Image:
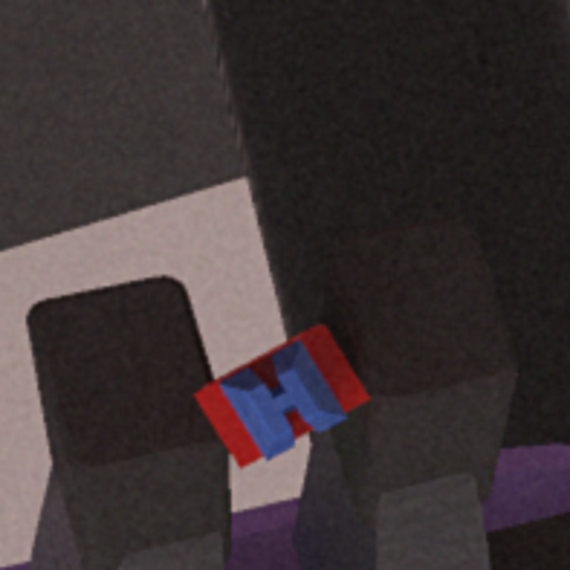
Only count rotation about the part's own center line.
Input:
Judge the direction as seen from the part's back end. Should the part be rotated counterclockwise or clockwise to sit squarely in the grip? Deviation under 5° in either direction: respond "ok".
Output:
Counterclockwise
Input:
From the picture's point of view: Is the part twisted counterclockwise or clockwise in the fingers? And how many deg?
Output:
Counterclockwise, 16°
